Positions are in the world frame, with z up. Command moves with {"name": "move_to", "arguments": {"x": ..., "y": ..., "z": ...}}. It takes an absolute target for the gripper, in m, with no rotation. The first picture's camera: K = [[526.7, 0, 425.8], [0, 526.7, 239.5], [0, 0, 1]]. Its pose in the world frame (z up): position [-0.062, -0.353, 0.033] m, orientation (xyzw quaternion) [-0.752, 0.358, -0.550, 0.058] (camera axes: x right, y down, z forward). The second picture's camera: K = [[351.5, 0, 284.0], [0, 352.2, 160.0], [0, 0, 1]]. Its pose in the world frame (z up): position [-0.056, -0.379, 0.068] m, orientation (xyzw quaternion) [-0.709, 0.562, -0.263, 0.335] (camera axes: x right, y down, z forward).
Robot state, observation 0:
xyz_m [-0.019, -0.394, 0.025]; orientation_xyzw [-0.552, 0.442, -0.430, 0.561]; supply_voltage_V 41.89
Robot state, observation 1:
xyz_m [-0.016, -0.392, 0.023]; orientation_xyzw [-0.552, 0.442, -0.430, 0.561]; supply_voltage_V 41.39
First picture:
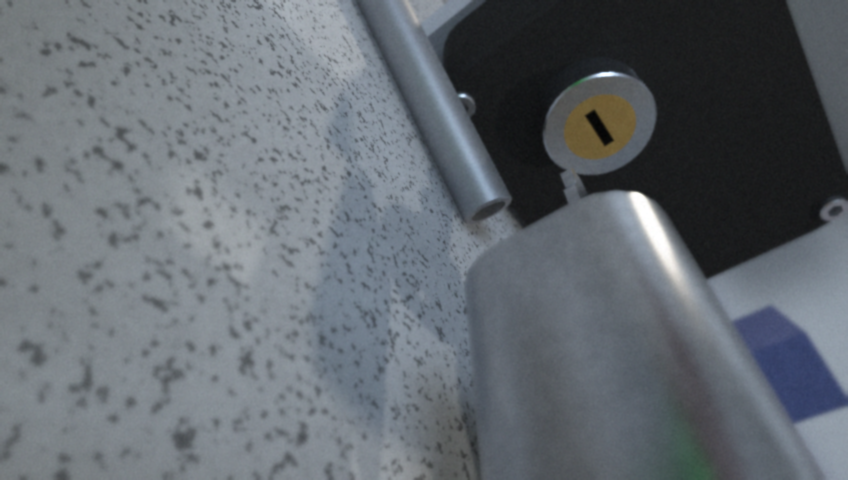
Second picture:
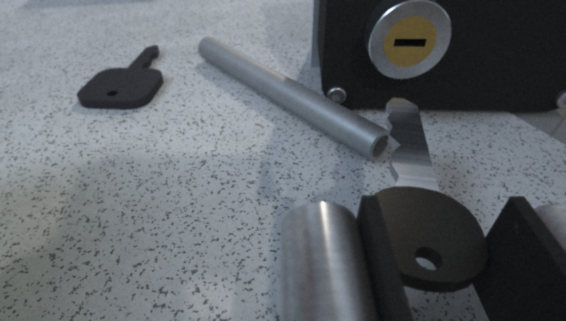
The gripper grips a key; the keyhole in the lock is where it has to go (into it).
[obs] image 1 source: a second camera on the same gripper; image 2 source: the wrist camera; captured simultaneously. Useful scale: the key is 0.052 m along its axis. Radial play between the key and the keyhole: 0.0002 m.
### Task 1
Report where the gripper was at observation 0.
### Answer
[-0.019, -0.394, 0.025]

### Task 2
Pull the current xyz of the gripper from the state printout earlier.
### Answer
[-0.016, -0.392, 0.023]
